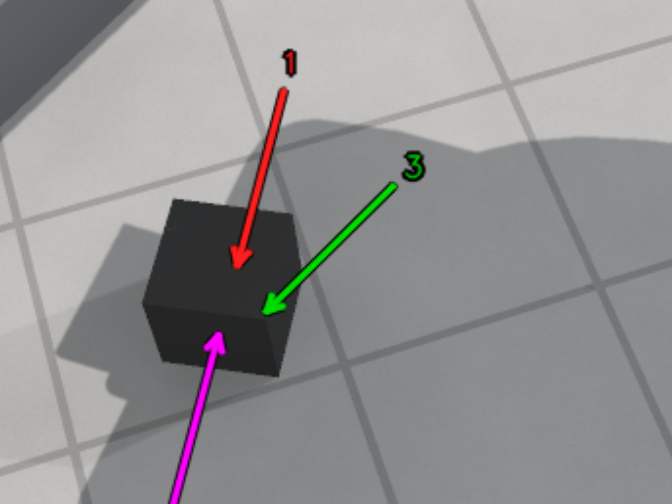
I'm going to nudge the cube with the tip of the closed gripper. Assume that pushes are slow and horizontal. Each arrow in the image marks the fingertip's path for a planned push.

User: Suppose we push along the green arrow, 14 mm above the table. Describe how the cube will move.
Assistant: It slides, and turns clockwise by about 45° (seen from above).
